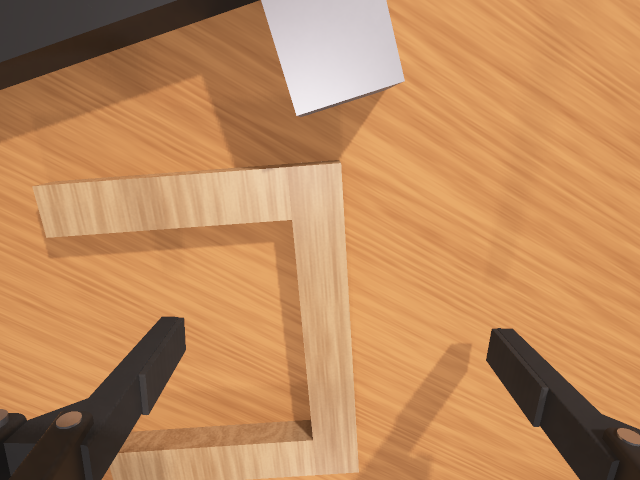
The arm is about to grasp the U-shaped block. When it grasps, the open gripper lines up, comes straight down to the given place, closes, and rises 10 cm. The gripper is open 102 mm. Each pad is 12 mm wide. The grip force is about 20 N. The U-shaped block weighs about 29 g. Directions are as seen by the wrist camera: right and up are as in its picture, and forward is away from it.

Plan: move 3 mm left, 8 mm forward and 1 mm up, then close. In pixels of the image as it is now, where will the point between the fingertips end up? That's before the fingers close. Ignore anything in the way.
(327, 330)

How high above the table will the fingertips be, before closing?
6 mm

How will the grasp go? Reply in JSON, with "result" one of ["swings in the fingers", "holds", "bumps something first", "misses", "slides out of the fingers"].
{"result": "holds"}

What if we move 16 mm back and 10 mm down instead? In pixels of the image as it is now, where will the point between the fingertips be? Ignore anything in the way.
(340, 384)

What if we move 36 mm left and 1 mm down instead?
(230, 341)

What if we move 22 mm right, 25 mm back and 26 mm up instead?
(422, 266)
